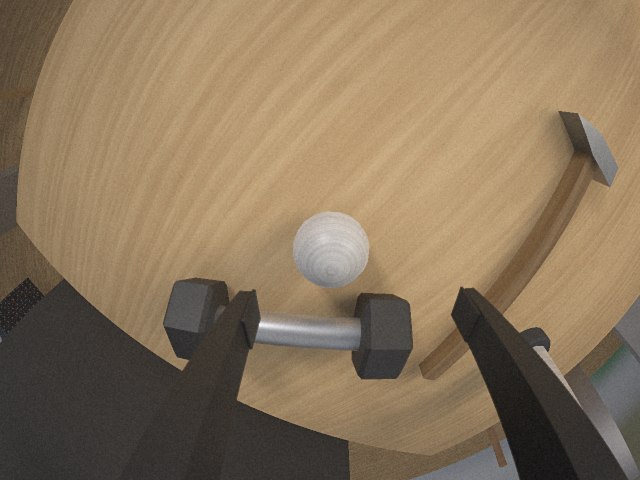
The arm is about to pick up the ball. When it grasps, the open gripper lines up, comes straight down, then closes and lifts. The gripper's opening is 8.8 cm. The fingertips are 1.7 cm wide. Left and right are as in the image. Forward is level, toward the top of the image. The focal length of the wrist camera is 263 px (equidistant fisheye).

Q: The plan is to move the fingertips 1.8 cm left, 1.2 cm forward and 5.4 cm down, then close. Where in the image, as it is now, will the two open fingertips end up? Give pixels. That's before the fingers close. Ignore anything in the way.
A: (247, 226) and (395, 227)

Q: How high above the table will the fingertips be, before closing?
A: 1.9 cm

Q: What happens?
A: It's held firmly, and lifts cleanly.

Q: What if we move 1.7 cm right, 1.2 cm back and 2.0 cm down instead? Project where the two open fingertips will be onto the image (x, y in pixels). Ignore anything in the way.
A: (302, 298) and (462, 293)

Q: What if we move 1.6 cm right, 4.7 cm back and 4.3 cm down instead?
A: (305, 317) and (433, 313)

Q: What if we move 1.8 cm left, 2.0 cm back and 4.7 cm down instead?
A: (249, 279) and (390, 280)

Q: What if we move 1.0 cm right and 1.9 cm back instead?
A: (284, 334) and (460, 327)

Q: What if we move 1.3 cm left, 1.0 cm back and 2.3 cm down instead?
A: (245, 290) and (411, 290)

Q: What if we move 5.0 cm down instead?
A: (276, 248) and (422, 249)

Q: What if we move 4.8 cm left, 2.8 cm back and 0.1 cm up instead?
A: (181, 338) and (348, 349)
